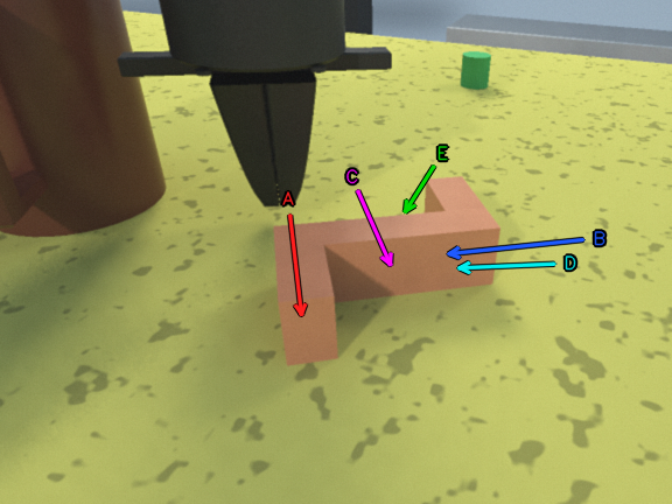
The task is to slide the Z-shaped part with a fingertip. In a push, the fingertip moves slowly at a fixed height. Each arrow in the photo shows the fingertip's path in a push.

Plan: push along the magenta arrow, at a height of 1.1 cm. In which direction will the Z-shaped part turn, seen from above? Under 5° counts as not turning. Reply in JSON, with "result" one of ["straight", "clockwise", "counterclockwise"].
{"result": "straight"}
